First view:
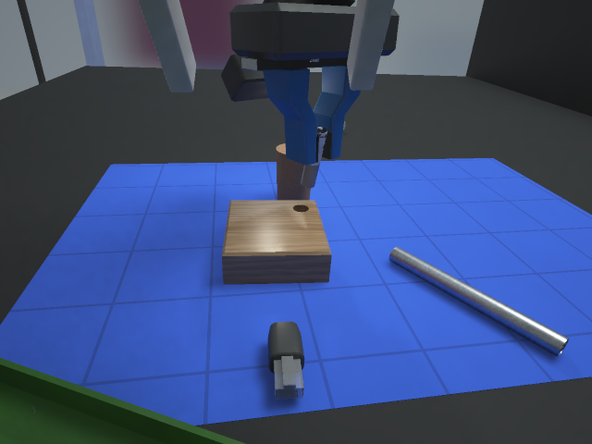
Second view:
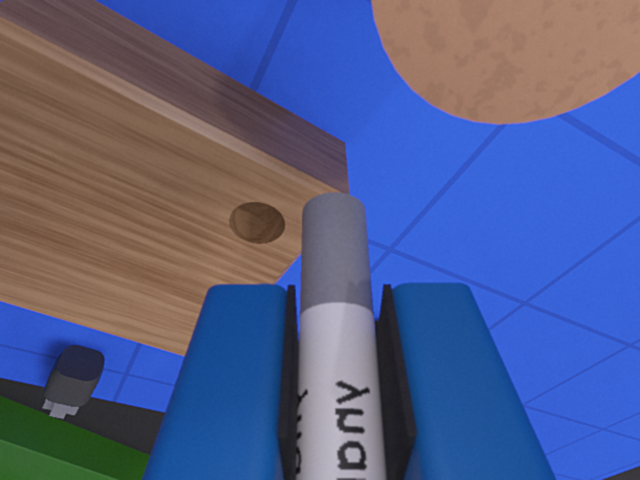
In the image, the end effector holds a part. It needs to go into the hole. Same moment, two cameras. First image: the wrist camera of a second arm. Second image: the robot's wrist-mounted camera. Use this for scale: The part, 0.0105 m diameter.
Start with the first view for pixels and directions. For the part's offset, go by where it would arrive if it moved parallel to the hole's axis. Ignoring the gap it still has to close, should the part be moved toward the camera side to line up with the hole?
Yes

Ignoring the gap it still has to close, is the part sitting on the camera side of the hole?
No

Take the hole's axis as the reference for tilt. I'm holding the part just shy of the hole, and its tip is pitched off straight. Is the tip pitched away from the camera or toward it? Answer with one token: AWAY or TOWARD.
AWAY

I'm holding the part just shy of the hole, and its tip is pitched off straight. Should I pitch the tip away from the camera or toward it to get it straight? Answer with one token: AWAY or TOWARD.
TOWARD

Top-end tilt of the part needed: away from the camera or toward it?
The top end needs tilting 9° away from the camera.

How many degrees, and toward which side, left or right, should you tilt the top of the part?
8 degrees, left

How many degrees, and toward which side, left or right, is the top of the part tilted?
8 degrees, right

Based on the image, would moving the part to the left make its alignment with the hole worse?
No

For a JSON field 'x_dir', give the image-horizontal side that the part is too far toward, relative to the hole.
right

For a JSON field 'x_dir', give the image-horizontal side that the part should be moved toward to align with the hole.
left
